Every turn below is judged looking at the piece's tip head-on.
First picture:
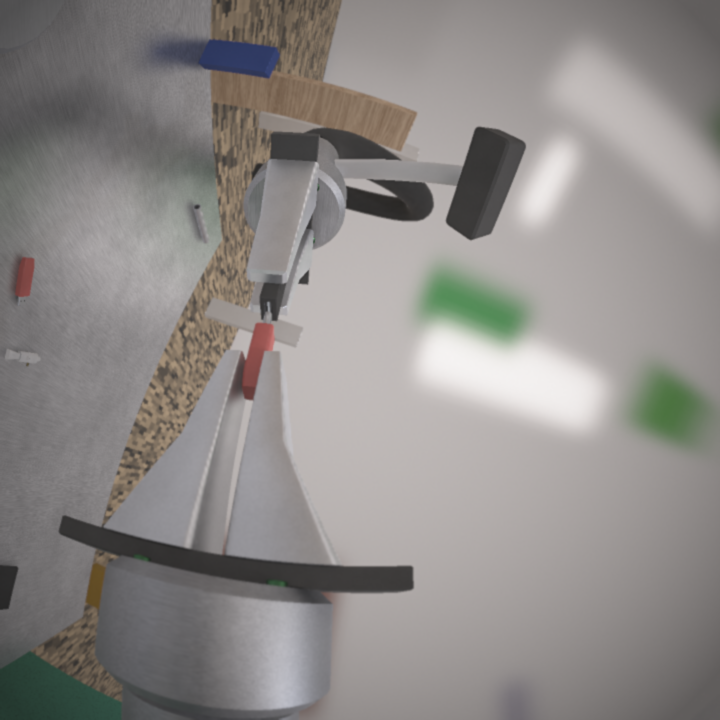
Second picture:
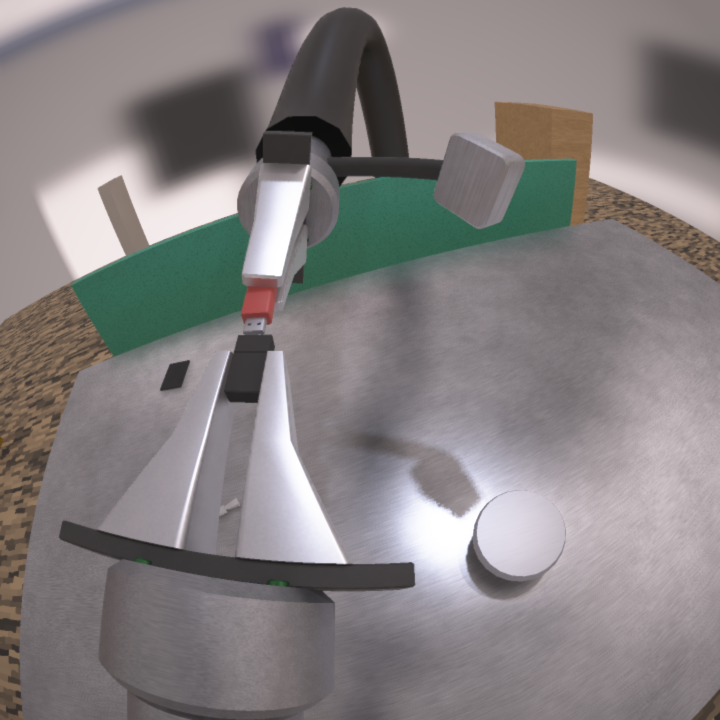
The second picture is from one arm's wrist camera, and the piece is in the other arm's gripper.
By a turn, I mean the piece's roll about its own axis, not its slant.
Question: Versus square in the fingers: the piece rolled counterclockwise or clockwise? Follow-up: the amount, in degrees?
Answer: 8° counterclockwise

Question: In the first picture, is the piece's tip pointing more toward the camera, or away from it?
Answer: Away
